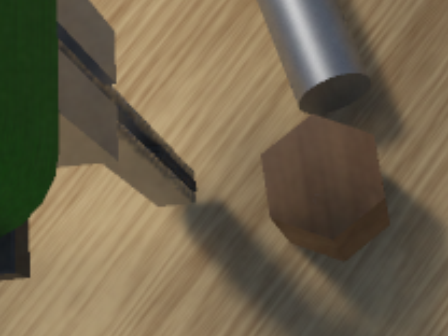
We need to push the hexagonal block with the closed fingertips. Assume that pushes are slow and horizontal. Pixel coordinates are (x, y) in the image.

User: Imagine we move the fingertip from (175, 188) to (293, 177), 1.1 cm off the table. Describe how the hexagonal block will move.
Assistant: It slides, and turns clockwise by about 10° (seen from above).

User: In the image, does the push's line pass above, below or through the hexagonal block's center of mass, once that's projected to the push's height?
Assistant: Above it

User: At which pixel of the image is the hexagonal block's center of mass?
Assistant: (329, 191)

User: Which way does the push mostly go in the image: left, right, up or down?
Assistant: right
